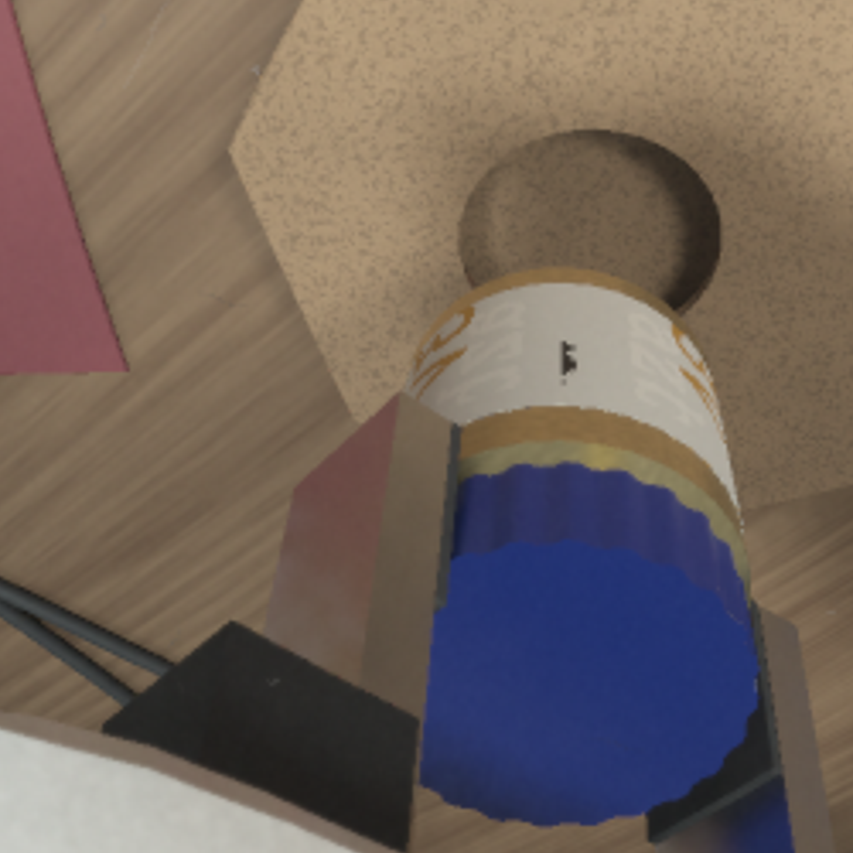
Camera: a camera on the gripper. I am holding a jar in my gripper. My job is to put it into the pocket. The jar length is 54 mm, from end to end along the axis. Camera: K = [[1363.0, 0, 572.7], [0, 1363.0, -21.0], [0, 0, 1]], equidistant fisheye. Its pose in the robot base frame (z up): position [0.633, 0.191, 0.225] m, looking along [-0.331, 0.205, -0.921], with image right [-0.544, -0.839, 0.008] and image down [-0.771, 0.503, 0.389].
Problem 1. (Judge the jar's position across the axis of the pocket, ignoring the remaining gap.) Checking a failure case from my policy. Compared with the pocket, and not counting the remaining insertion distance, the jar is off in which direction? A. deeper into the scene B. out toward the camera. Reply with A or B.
B
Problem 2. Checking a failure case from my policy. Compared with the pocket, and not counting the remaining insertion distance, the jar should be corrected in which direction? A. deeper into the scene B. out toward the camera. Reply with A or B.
A
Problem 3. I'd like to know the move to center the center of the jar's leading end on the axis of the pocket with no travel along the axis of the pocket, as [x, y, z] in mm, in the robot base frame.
[-6.3, -1.3, 0.0]
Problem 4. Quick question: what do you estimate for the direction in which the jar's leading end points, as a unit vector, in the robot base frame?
[-0.16, 0.10, -0.98]
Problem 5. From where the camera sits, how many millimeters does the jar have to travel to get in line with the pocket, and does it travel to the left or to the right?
4.4 mm, to the right
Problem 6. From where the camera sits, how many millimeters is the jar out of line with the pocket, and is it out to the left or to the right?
4.4 mm, to the left
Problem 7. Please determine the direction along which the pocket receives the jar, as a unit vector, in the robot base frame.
[0.00, 0.00, -1.00]
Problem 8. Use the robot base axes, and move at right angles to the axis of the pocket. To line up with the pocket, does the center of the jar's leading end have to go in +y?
No
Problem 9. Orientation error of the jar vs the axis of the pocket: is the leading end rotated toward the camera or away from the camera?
Away
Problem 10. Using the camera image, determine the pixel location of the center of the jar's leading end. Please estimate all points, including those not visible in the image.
(559, 398)
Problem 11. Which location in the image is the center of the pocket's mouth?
(590, 244)
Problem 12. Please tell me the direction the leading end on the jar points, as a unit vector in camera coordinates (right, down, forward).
[0.00, -0.21, 0.98]
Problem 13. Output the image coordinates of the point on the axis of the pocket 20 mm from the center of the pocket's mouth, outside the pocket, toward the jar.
(593, 326)
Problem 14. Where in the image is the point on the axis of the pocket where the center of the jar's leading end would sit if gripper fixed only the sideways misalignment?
(596, 426)
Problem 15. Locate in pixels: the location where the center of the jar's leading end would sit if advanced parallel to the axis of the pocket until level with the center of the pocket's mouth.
(559, 218)
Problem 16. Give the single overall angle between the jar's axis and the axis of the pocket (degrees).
11 degrees
